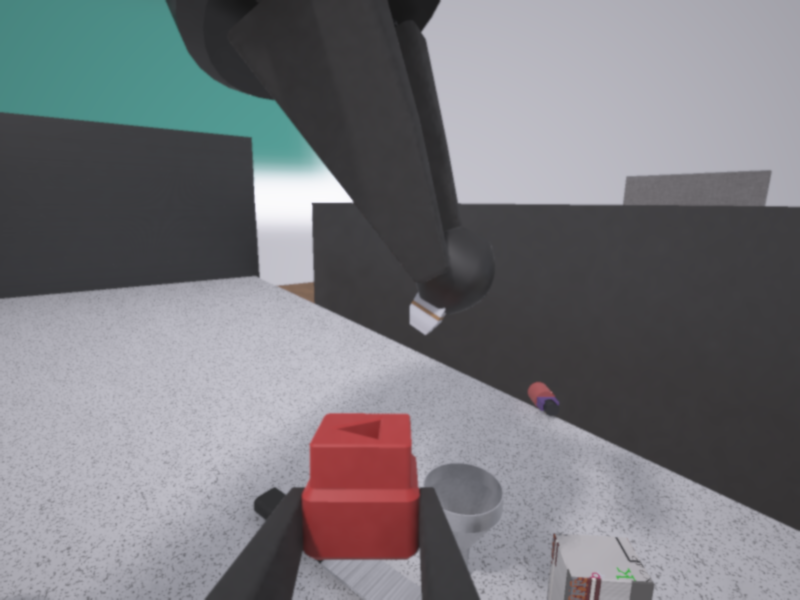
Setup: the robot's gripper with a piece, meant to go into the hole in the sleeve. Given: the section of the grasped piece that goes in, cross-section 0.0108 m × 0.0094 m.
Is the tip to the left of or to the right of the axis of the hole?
Right
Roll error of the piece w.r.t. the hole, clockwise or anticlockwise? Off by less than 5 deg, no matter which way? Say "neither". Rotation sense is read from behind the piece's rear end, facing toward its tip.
Clockwise
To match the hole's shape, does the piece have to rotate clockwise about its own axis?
No
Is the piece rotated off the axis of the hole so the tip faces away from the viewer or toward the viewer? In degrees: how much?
Away, 2 deg
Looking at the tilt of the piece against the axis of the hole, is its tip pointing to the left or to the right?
Left
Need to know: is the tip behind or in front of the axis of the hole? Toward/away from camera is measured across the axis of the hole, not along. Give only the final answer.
Behind
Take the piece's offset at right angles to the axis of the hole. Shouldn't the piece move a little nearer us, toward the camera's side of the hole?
Yes
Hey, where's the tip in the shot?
[421, 330]
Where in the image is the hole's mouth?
[364, 427]
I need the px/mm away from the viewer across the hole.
1.8
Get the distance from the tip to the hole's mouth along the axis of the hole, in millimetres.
17.6 mm
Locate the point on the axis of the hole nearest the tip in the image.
[363, 348]
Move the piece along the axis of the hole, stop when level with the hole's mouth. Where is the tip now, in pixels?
[421, 392]
